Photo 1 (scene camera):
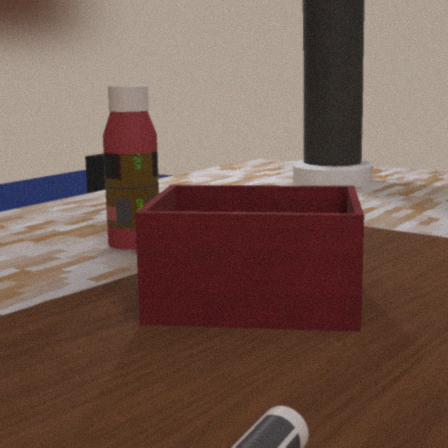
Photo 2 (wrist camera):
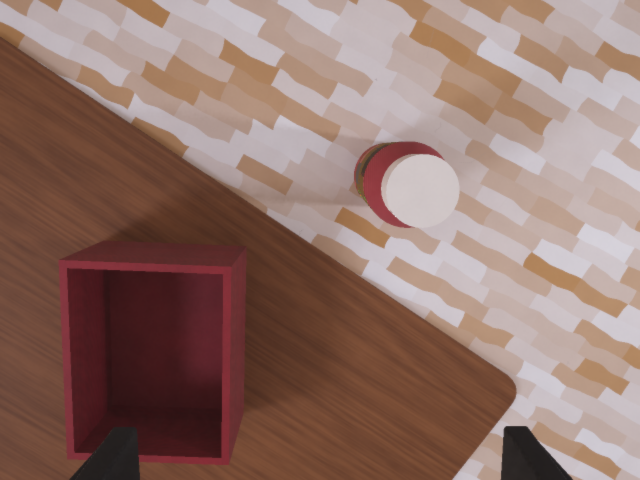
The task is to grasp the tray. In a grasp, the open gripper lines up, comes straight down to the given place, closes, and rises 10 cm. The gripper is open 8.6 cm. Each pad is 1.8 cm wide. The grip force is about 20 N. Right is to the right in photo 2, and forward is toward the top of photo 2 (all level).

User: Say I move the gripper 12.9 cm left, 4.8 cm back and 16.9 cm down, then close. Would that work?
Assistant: Yes
